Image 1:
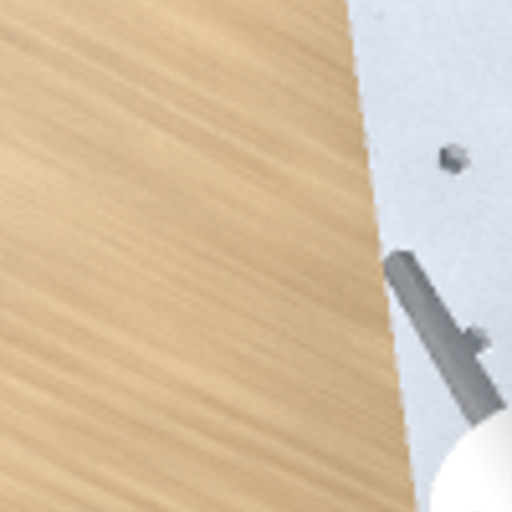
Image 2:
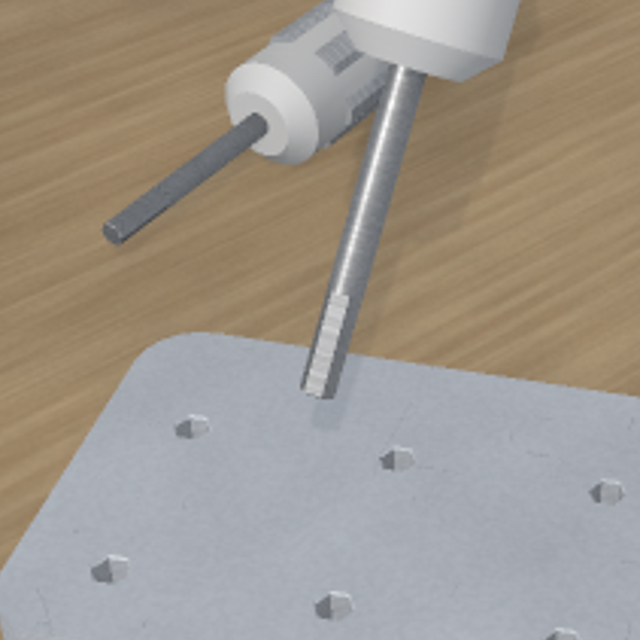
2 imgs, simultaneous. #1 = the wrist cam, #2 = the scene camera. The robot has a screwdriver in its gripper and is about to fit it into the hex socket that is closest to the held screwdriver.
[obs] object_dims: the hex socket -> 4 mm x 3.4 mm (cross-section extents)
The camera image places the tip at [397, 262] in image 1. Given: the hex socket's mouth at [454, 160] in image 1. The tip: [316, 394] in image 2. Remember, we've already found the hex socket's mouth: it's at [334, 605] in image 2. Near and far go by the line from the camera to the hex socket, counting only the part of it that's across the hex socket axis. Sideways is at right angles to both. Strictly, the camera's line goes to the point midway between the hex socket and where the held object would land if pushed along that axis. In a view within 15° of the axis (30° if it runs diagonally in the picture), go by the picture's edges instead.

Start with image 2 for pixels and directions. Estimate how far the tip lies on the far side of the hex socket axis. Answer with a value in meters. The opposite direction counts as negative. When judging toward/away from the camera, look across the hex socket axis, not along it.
0.001
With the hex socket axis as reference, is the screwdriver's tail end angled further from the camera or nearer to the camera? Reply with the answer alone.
Further
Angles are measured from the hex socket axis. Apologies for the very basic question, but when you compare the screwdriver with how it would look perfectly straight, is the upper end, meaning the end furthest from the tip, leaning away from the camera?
Yes
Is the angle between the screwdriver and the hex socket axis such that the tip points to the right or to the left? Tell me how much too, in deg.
19.8° left
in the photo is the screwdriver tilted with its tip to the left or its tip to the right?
left
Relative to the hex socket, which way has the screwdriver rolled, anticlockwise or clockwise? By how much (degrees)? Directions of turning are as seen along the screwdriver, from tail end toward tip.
Can't tell exactly from this view: probably between 12.0° clockwise and 18.0° anticlockwise. I'd look again from closer, or from another side.
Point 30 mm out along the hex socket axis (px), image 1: [385, 275]
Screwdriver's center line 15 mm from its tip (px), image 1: [446, 345]
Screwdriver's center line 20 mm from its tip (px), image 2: [374, 189]
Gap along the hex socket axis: 0.028 m
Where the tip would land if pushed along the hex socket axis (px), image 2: [334, 601]
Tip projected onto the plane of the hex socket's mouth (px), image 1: [459, 158]
